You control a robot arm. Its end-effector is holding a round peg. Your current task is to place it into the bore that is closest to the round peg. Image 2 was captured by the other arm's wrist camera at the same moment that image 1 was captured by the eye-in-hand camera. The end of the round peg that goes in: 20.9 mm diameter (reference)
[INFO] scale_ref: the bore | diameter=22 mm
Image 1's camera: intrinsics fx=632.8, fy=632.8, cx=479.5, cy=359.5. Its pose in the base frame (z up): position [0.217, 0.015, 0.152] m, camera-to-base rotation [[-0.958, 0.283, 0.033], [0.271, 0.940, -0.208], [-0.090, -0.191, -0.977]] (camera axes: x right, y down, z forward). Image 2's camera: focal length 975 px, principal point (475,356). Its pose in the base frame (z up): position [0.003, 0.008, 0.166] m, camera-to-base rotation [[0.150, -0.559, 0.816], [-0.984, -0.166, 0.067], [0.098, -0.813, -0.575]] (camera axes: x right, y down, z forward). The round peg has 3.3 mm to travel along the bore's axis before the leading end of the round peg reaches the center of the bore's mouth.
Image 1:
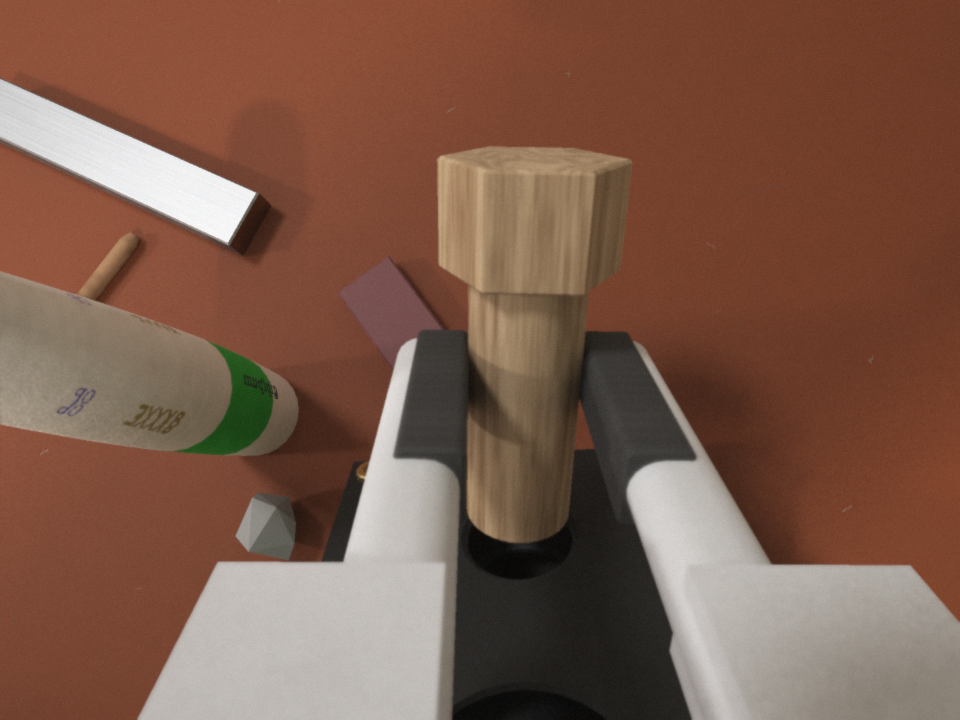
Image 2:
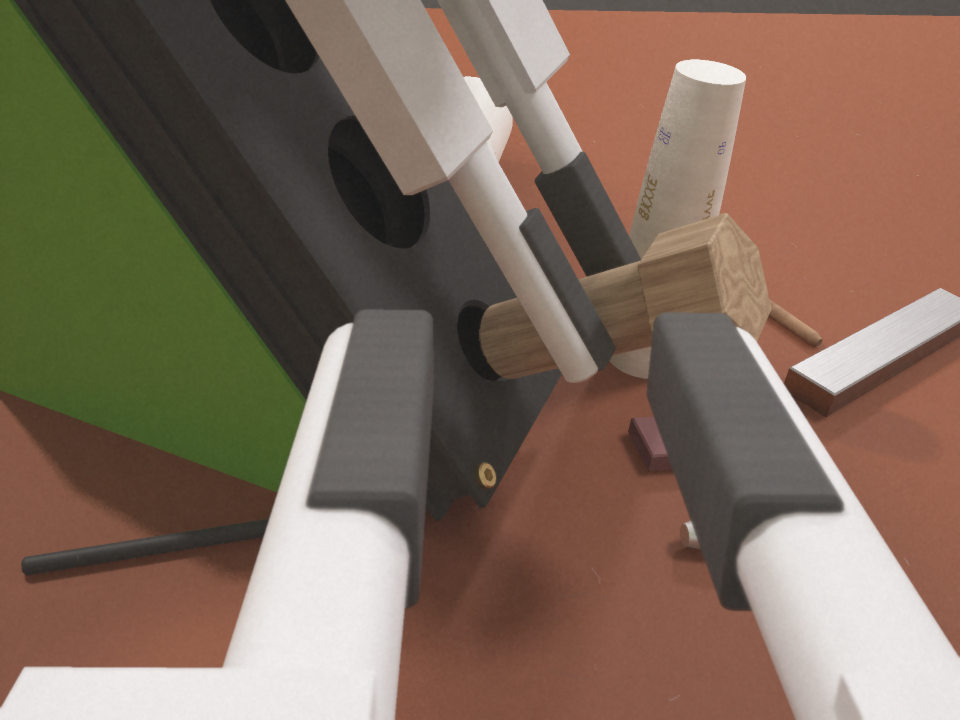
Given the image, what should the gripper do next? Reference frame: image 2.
Tilt the round peg's tail end 6.1° toward the top of the picture and 4.4° to the far side, pivoting on its tip. Shift the round peg 2 mm toward the top of the picture and 1 mm to the near side. Then push it straight in.
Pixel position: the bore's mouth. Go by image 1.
(519,533)
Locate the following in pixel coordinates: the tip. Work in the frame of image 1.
(517,515)
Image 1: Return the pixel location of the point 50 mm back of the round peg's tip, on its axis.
(528,286)
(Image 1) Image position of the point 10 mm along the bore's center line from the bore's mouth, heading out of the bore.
(516,497)
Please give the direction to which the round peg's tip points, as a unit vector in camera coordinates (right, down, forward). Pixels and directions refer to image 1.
[-0.01, 0.90, 0.43]
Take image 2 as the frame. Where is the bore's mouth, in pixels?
(486,341)
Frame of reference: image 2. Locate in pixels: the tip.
(499,342)
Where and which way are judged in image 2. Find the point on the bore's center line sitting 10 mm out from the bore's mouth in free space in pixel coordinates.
(514,329)
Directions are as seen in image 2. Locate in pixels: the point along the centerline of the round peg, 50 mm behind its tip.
(659,300)
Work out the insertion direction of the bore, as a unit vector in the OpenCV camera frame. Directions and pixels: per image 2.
[-0.76, 0.31, 0.56]
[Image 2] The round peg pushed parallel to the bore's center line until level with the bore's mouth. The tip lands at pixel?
(490,346)
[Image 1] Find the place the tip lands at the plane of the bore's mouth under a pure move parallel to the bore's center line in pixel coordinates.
(518,527)
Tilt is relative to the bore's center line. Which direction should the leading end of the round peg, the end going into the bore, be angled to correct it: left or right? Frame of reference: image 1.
right
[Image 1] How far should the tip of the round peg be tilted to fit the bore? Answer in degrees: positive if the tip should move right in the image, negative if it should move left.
+6.3°
